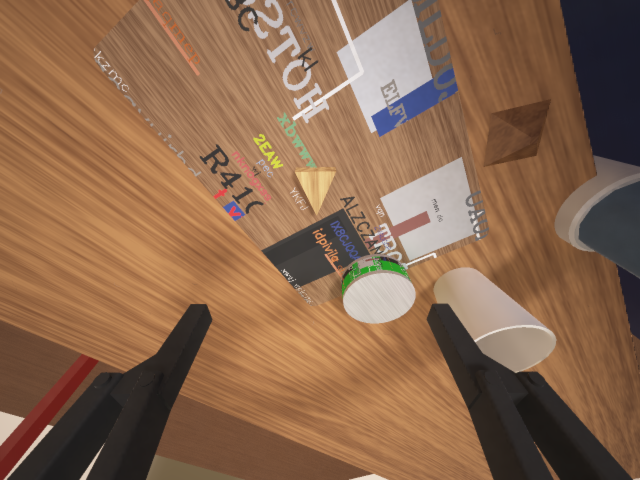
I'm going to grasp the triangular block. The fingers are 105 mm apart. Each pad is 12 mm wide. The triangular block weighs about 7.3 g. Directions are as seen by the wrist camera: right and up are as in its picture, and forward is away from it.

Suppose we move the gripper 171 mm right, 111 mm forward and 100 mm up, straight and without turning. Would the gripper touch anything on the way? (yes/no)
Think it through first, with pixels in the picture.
Path of the gripper's tip: (319, 312) to (499, 171)
Height above the table: 155 mm to 8 mm
Nothing is in the way.
Answer: no

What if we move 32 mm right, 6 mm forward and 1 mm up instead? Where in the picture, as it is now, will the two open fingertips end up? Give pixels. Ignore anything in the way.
(279, 307) and (487, 307)

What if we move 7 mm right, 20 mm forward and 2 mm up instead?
(238, 297) and (423, 297)
